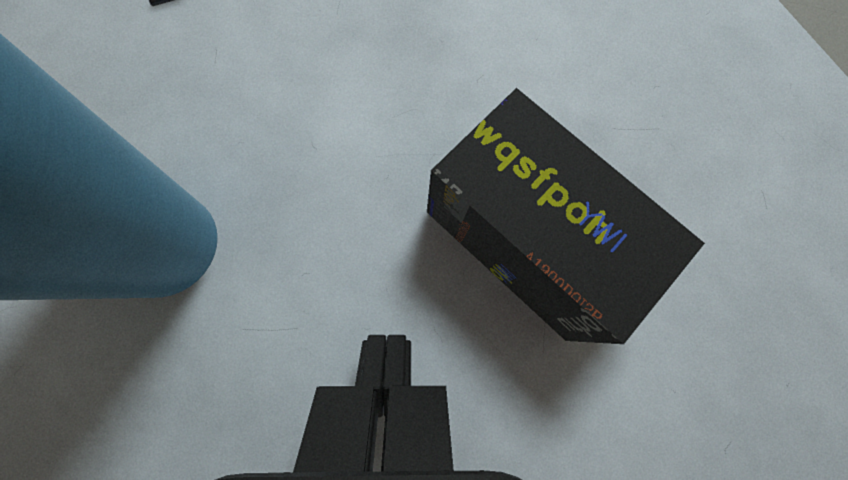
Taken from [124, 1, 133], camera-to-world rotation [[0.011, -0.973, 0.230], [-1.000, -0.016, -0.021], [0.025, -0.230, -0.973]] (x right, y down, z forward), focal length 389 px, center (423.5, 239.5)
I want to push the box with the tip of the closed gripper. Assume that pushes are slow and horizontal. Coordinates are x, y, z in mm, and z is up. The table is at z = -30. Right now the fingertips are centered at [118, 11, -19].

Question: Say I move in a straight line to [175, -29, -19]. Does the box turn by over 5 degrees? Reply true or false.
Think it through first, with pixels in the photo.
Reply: The push goes from [387, 348] to [489, 205].
In the photo, it goes mostly up.
The center of mass is at [543, 225]. Projected to the push's height, it's at [533, 233].
The push's line passes left of the center of mass.
Pushing up, left of the center of mass, turns it clockwise.
Answer: true

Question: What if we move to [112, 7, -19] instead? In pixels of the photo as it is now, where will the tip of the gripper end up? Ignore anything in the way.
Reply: [395, 364]

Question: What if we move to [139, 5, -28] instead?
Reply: [403, 294]
